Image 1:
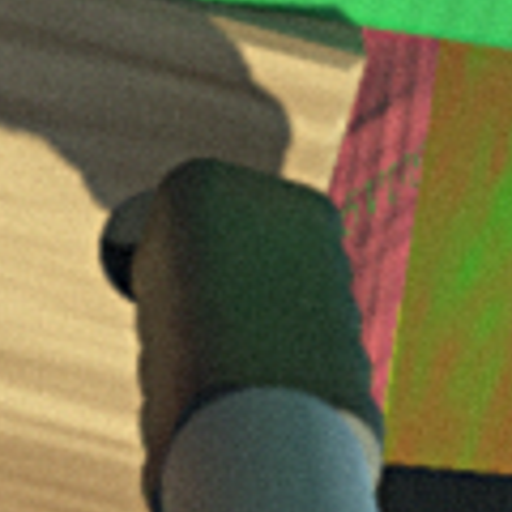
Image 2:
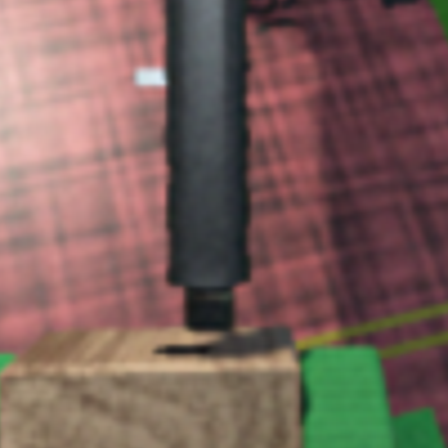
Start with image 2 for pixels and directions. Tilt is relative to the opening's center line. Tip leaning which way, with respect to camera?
Away from the camera.
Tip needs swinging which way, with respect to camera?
Toward the camera.
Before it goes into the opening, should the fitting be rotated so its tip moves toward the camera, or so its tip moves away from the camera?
It should be rotated so its tip moves toward the camera.
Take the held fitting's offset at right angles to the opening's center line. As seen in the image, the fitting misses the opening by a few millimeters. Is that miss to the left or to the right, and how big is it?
To the right, 3 mm
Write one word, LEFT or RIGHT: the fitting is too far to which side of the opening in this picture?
RIGHT
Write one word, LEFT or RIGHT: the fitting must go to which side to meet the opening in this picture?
LEFT
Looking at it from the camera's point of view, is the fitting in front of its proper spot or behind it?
front
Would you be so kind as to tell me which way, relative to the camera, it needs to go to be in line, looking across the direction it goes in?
Away from the camera
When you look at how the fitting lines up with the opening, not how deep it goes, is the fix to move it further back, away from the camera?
Yes
